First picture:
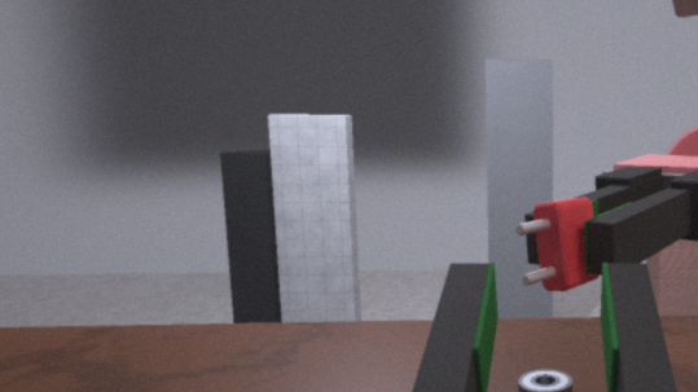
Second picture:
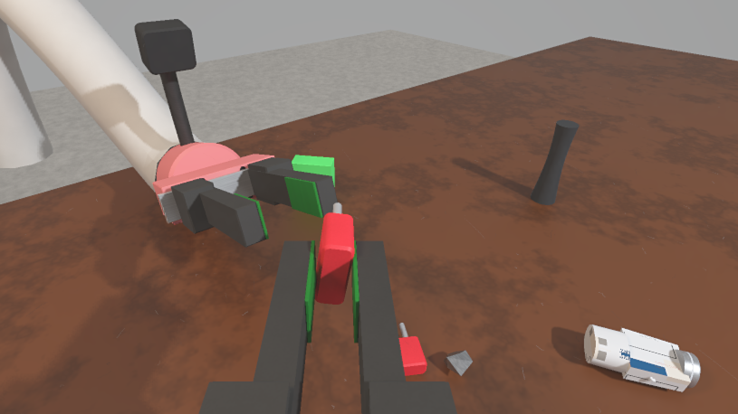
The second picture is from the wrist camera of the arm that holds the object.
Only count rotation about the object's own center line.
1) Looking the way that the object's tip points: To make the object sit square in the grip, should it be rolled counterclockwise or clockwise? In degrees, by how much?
8° counterclockwise
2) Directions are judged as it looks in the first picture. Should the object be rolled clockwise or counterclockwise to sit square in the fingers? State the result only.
clockwise
